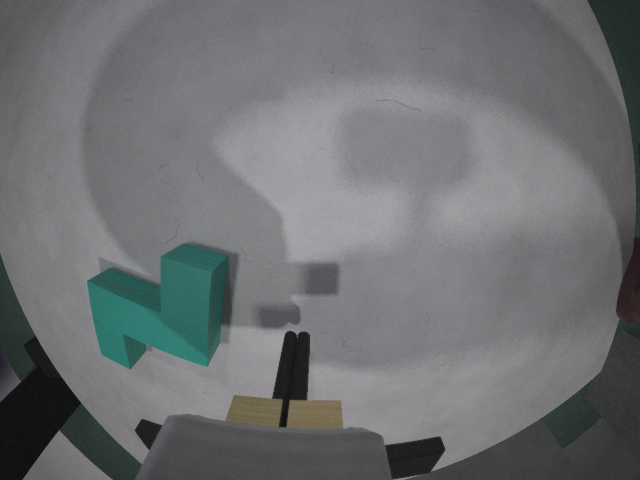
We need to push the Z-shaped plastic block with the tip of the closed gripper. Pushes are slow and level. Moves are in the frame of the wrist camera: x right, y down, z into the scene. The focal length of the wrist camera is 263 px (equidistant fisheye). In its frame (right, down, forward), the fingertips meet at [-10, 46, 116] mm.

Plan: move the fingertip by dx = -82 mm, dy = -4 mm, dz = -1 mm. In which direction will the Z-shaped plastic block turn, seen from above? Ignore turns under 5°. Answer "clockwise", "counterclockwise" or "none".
none

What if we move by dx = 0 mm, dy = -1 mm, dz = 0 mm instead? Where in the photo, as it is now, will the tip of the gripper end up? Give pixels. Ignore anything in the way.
[297, 337]
